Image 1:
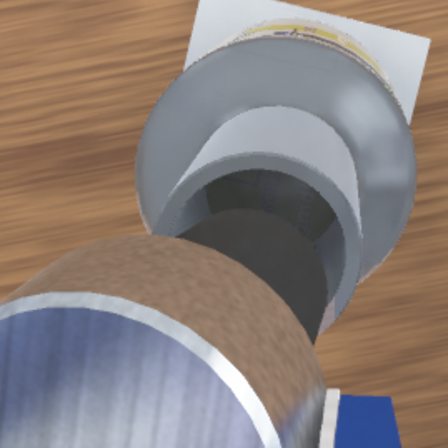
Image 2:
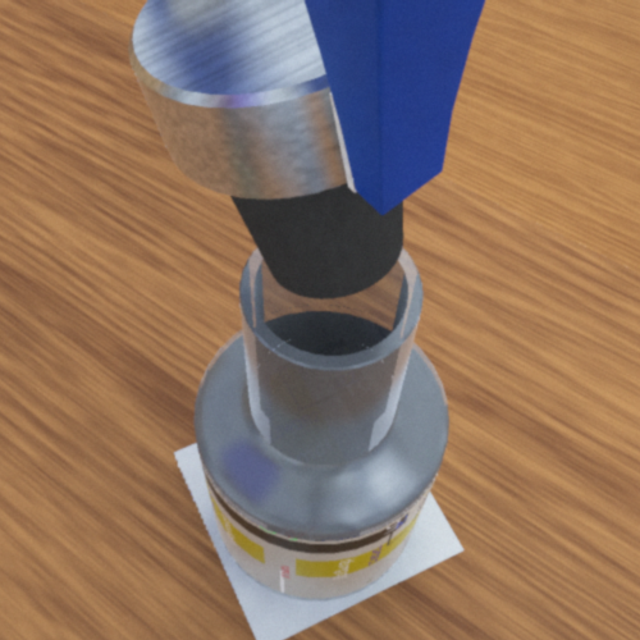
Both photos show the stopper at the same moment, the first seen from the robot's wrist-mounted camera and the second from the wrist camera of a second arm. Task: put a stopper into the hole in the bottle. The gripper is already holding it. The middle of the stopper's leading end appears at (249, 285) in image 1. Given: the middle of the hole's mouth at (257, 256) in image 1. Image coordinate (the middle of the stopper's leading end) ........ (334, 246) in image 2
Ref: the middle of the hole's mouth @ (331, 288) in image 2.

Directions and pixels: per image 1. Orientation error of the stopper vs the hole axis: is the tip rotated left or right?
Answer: Right

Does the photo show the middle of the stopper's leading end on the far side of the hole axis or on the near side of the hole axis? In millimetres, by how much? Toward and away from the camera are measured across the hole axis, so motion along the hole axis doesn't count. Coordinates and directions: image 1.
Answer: 0.0 mm

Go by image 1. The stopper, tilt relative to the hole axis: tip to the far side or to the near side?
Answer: Near side
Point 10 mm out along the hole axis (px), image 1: (251, 278)
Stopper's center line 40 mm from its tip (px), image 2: (278, 27)
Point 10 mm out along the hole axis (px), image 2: (333, 255)
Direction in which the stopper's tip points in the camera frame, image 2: [0.20, 0.58, 0.79]
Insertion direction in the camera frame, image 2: [-0.02, 0.47, 0.88]
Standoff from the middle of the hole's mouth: 12.6 mm
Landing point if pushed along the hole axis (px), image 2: (331, 288)
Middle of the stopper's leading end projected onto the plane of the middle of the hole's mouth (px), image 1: (257, 256)
